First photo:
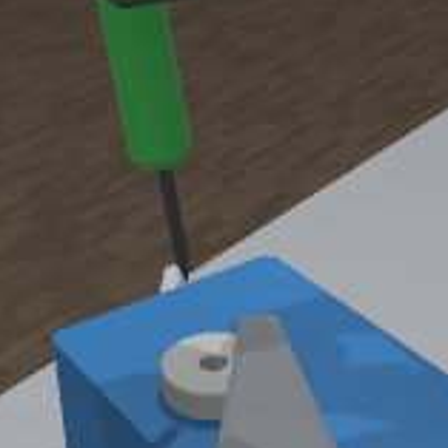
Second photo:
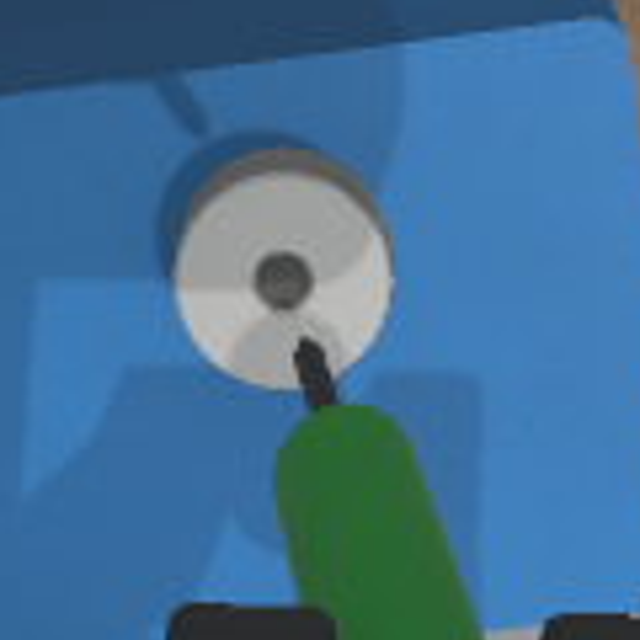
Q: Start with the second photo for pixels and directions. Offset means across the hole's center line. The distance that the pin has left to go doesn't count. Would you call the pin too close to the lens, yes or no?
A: Yes

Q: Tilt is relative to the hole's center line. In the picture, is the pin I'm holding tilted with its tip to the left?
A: Yes

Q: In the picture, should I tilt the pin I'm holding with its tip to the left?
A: No

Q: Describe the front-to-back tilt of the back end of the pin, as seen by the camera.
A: Leaning toward the camera

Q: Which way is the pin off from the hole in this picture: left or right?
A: right
